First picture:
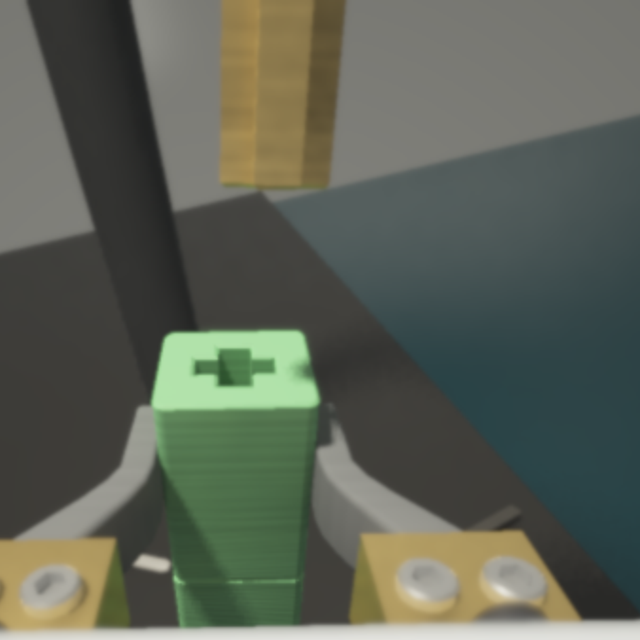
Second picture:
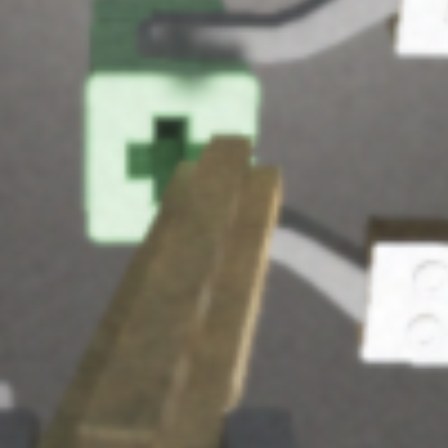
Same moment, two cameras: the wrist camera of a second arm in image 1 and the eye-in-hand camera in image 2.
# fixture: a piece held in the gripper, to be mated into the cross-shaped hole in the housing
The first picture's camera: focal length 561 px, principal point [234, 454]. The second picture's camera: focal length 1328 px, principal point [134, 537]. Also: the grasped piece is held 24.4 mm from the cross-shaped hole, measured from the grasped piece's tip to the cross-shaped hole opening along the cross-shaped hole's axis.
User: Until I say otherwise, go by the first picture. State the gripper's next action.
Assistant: Tilt the piece's back end 10° toward the viewer, pivoting on its tip. Shift the piece 4.6 mm to the left and 5.5 mm away from the viewer. Then guide it straight in.
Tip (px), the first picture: [273, 187]
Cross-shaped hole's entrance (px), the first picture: [235, 364]
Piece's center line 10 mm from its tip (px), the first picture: [278, 76]
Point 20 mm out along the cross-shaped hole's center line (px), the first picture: [232, 216]
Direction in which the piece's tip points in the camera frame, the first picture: [-0.02, 0.88, 0.47]
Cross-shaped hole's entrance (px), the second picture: [170, 160]
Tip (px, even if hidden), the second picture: [229, 183]
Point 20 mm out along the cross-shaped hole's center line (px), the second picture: [177, 209]
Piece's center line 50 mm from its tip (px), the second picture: [175, 341]
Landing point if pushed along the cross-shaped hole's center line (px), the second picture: [215, 126]
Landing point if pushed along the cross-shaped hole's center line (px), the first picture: [268, 383]
